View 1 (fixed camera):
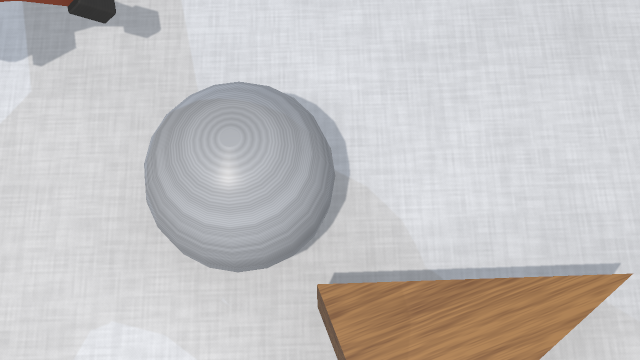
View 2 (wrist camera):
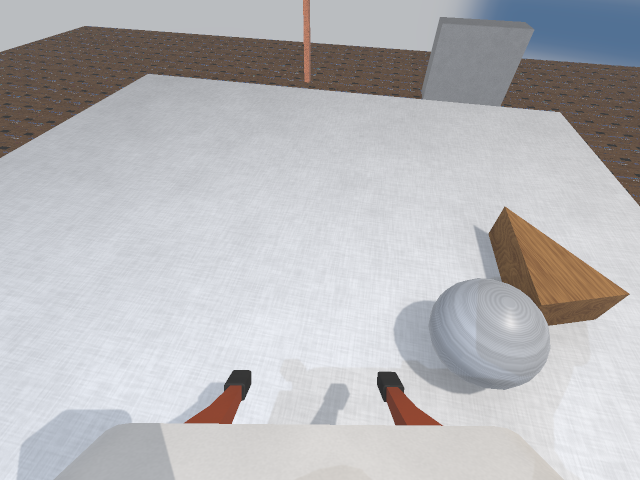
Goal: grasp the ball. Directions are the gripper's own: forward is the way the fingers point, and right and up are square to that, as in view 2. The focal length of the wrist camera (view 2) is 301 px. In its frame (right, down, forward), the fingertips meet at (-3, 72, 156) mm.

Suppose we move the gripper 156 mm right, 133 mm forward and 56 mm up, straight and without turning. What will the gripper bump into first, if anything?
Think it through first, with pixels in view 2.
Path of the gripper's tip: (314, 378) to (478, 255)
Height above the table: 46 mm to -8 mm
After 45 mm, a finger hits the ball at (437, 334).
Answer: The ball

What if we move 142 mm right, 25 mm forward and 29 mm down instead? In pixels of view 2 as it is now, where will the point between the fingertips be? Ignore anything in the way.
(547, 407)

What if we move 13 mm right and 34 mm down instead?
(338, 442)

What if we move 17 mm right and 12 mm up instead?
(348, 356)
